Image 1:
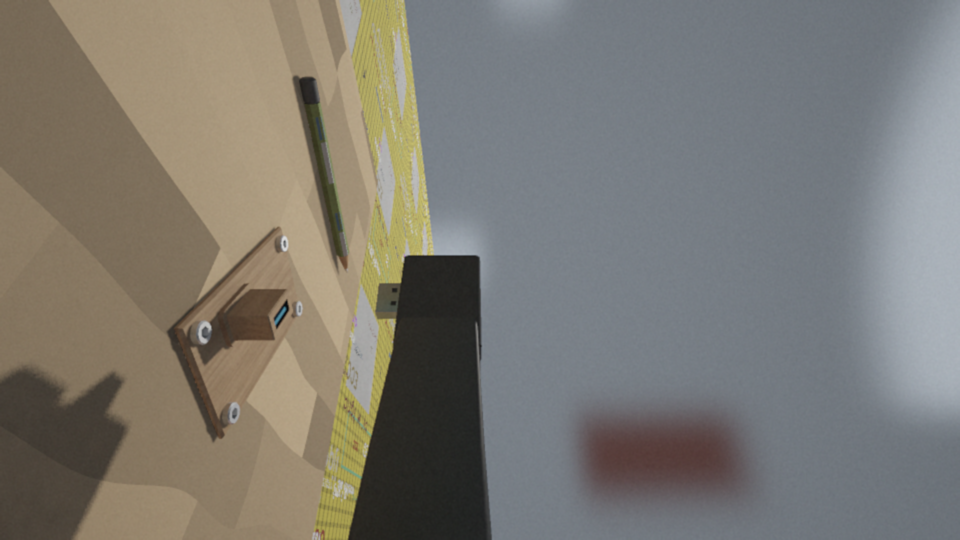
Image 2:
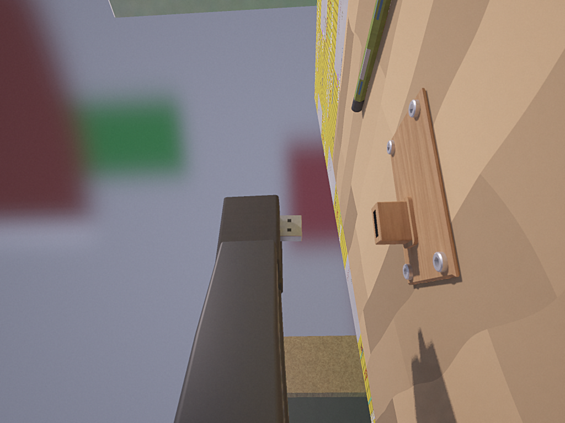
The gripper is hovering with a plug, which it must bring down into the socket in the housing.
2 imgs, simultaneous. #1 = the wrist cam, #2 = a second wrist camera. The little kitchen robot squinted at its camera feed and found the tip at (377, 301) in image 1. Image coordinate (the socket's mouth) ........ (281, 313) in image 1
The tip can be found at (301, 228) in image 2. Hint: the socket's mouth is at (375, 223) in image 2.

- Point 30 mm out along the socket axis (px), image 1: (371, 313)
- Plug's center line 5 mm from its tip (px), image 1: (392, 300)
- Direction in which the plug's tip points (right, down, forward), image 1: [-1.00, 0.01, -0.05]
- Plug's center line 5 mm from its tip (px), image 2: (290, 228)
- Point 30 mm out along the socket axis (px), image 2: (307, 225)
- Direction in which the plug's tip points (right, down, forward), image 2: [1.00, 0.00, -0.05]
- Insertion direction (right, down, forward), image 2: [1.00, -0.03, -0.04]
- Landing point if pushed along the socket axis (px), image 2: (373, 226)
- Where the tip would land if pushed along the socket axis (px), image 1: (279, 301)

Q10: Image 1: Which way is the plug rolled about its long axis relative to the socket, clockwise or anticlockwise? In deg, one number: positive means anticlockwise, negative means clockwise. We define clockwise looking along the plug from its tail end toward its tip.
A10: 22

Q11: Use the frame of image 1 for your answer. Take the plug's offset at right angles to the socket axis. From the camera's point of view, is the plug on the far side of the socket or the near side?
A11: The near side

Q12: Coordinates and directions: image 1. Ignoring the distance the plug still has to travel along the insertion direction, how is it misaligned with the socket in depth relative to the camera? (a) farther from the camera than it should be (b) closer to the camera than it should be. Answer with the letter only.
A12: b

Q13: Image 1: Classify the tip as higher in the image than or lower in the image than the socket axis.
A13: Higher

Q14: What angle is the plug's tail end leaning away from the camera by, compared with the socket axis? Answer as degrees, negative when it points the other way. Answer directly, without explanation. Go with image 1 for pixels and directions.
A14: 2
